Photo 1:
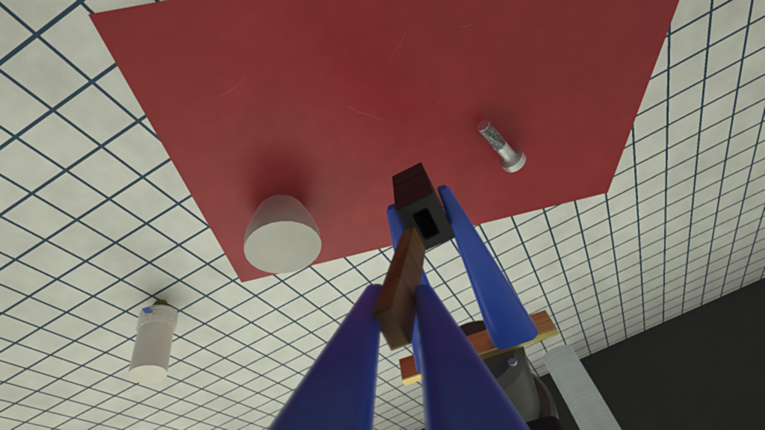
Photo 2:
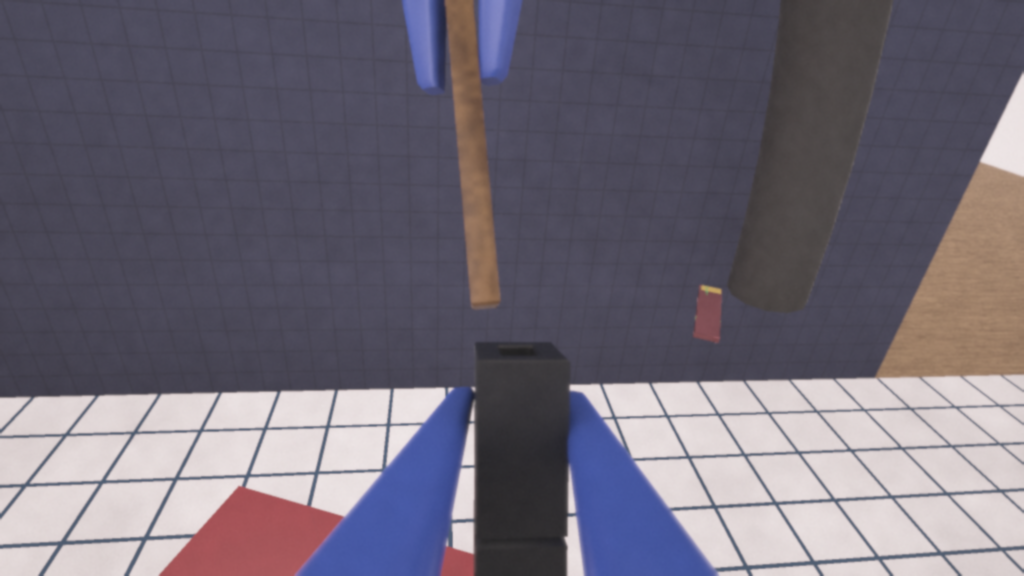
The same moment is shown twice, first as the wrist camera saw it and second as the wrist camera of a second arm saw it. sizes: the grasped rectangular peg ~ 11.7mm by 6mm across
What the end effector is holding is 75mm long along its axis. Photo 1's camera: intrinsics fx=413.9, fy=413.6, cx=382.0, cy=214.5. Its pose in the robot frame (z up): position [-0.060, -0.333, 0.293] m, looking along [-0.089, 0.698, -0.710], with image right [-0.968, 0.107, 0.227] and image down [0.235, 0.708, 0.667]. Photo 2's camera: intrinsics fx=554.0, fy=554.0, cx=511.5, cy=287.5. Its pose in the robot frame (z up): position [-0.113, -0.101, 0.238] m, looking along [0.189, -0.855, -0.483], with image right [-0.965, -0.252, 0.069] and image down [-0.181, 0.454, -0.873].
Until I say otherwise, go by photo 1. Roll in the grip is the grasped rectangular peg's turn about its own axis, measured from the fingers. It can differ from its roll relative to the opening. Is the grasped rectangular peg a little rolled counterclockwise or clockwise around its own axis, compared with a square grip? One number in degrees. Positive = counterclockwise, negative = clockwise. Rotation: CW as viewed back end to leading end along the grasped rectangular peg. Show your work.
Across its leading end, its midline runs from (408, 243) to (419, 238)
Square in the fingers, that would run from (407, 240) to (419, 241)
So it's rolled about 26° counterclockwise
Final answer: +26
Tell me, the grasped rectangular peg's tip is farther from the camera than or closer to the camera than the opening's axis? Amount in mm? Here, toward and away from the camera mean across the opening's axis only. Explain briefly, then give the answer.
Photo 1: leading end at (413, 240), opening at (425, 224)
Photo 2: leading end at (485, 307), opening at (518, 350)
Let g be the gap along the axis, d the offset away from photo 1's camera, and s the offset to the right in photo 1
s ≈ -6.8 mm
In photo 1 it looks 5.6 mm out along the axis: 0.38 g + 0.92 d + 0.04 s = 5.6
In photo 2 it looks 9.1 mm out along the axis: 0.99 g - 0.16 d - 0.02 s = 9.1
Solving: g = 9.5 mm, d = 2.5 mm
Final answer: 2.5 mm farther
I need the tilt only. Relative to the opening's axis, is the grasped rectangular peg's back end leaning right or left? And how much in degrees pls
7° left
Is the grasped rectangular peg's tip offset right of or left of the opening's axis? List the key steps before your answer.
Leading end at (413, 240), opening at (425, 224)
Gap along the axis ≈ 9.5 mm
Pushed straight in, it lands at (412, 232)
Its miss has a component of 15.1 px left
Scale that way ≈ 2.23 px/mm
Offset = 15.1 / 2.23 = 6.8 mm
Final answer: Left
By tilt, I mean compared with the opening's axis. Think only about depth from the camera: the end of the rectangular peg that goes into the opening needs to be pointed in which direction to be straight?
Toward the camera
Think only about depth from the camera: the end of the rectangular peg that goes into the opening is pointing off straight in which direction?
Away from the camera
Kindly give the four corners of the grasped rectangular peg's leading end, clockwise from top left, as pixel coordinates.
(402, 231), (413, 227), (424, 249), (413, 254)
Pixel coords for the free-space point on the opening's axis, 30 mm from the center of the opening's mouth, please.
(433, 253)
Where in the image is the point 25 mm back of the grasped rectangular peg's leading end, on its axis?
(408, 261)
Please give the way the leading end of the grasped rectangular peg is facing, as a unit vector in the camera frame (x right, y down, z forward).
[0.15, -0.24, 0.96]
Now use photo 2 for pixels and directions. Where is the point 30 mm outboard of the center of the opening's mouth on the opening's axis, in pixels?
(519, 211)
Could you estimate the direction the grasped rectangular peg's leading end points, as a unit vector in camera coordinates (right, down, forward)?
[0.09, 0.99, -0.10]
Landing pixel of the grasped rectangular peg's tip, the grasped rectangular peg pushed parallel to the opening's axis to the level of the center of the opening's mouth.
(485, 350)
